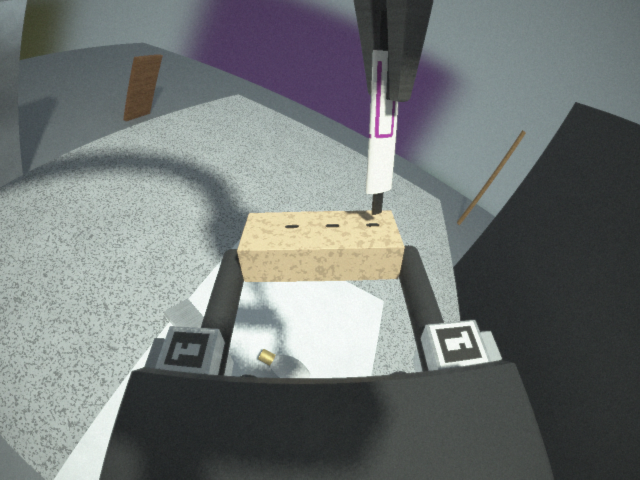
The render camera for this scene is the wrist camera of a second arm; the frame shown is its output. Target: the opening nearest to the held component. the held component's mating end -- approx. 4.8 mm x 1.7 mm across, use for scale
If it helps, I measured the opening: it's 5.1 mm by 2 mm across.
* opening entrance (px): (372, 224)
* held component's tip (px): (376, 213)
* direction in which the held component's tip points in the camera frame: [0.00, 0.84, 0.54]
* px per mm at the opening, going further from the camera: 1.4
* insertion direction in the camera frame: [0.02, 0.80, 0.60]
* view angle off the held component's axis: 63°

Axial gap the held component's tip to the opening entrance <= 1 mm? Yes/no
no
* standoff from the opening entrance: 4.7 mm
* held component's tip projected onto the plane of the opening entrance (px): (375, 223)
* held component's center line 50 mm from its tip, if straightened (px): (385, 83)

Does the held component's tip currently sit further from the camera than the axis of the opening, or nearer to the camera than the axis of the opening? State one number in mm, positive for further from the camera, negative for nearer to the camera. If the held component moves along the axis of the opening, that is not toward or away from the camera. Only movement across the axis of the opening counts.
1.4

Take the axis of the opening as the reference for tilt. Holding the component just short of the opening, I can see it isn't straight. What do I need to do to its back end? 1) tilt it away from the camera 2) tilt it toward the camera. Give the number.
2

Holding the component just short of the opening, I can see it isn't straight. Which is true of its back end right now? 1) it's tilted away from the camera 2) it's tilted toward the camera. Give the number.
1

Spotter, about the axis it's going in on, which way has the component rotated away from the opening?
Counterclockwise

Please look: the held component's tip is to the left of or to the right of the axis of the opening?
right

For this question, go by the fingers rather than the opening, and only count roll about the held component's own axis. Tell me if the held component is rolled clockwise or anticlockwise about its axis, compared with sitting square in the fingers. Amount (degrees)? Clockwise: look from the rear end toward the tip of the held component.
Unclear from this view: somewhere between 24° clockwise and 11° anticlockwise. I'd look again from closer, or from another side.
